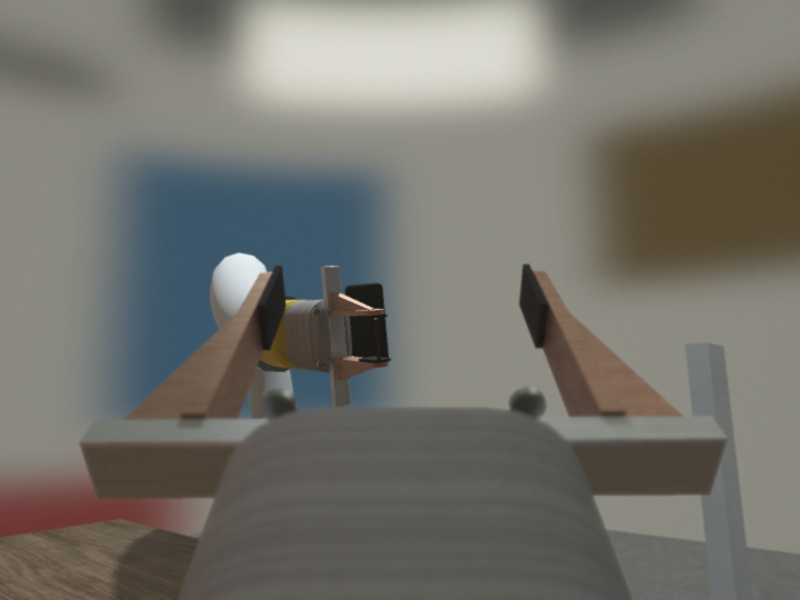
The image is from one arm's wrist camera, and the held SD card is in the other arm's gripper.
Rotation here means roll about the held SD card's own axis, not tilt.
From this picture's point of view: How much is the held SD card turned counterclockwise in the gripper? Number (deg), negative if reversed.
0
